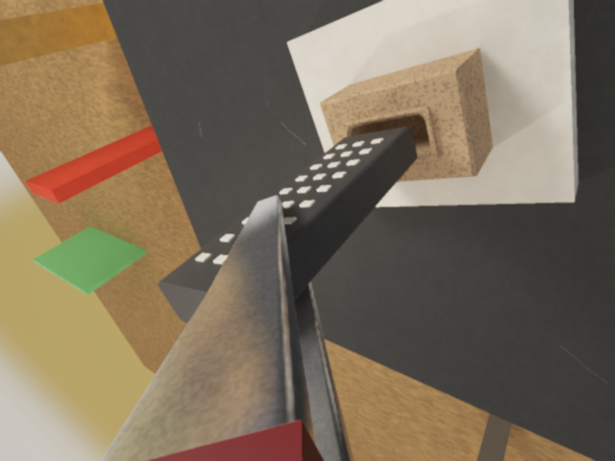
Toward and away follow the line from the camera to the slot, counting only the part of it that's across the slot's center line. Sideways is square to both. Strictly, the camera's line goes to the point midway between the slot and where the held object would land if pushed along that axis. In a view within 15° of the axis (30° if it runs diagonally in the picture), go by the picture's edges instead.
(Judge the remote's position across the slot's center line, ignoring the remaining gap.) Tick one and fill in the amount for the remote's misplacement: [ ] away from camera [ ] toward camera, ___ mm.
Away from camera, 1.4 mm
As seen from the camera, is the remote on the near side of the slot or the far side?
far
